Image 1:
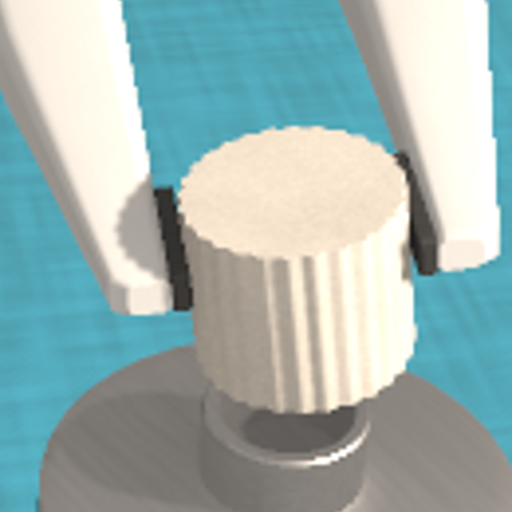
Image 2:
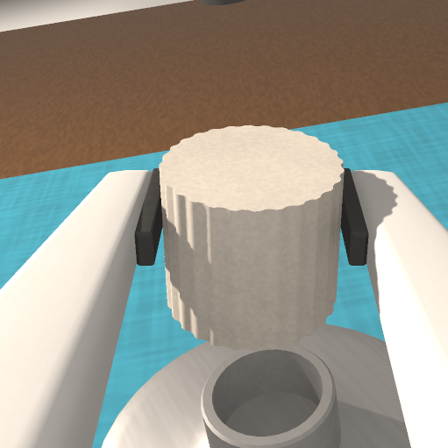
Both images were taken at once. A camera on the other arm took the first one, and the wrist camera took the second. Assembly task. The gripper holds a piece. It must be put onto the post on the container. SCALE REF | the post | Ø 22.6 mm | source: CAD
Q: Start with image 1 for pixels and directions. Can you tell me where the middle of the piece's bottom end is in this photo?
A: (304, 341)
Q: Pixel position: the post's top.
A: (286, 407)
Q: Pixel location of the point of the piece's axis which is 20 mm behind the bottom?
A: (293, 214)
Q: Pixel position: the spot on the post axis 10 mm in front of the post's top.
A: (291, 348)
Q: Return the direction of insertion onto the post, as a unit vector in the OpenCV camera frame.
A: [-0.01, 0.83, 0.56]
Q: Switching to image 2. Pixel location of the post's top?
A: (267, 389)
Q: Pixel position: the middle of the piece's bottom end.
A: (251, 290)
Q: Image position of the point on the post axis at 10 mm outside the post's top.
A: (258, 342)
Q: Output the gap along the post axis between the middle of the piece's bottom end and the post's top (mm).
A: 15.8 mm
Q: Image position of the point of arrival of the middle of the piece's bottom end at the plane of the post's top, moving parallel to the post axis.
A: (264, 364)
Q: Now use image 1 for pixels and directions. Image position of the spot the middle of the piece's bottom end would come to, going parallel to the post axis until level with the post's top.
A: (295, 436)
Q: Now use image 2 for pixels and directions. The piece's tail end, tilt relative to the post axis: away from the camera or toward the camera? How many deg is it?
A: toward, 1 degree
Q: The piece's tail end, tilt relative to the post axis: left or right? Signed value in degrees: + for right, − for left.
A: 8
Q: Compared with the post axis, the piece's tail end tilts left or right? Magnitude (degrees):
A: right, 8 degrees
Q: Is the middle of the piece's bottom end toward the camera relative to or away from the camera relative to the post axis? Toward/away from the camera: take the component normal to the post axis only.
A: away
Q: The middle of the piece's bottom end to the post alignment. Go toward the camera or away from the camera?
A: toward
